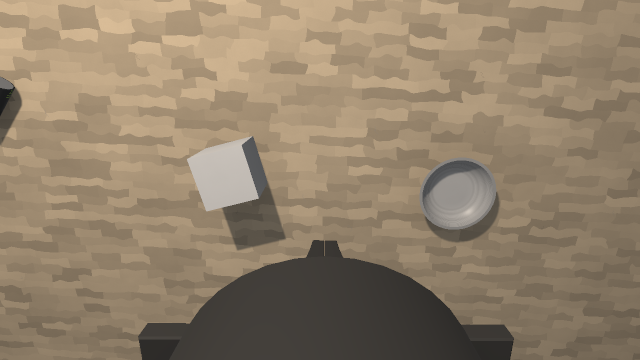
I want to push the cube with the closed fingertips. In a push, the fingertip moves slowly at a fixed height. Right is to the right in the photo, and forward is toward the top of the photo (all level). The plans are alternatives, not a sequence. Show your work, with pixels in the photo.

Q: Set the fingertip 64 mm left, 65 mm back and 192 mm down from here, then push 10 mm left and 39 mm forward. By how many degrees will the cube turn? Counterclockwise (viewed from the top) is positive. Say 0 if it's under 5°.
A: Center of mass: (230, 171)
Path: (262, 219) to (250, 183)
Looking along the push, its line passes 16 mm right of the center of mass.
Pushing on the right turns it counterclockwise.
Answer: 15

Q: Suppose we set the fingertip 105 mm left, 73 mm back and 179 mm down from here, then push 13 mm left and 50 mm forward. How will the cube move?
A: Center of mass: (230, 171)
Path: (219, 232) to (201, 184)
Looking along the push, its line passes 26 mm left of the center of mass.
Pushing on the left turns it clockwise.
Answer: It slides, and turns clockwise by about 35° (seen from above).

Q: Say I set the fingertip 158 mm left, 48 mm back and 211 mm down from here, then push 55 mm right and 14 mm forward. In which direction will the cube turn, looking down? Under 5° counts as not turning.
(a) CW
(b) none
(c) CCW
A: Center of mass: (230, 171)
Path: (177, 197) to (227, 185)
Looking along the push, its line passes 16 mm right of the center of mass.
Pushing on the right turns it counterclockwise.
Answer: c

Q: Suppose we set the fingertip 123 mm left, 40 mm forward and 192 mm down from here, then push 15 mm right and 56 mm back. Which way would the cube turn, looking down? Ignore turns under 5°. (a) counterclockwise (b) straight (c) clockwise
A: Center of mass: (230, 171)
Path: (195, 117) to (215, 174)
Looking along the push, its line passes 14 mm right of the center of mass.
Pushing on the right turns it counterclockwise.
Answer: a

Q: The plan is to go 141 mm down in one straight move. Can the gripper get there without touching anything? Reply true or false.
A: Path of the gripper's tip: (324, 253) to (324, 172)
Height above the table: 221 mm to 80 mm
Nothing is in the way.
Answer: true

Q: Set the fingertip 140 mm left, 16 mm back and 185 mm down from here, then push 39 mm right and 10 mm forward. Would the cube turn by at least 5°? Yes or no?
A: Center of mass: (230, 171)
Path: (181, 175) to (219, 166)
Looking along the push, its line passes 10 mm left of the center of mass.
Pushing on the left turns it clockwise.
Answer: Yes
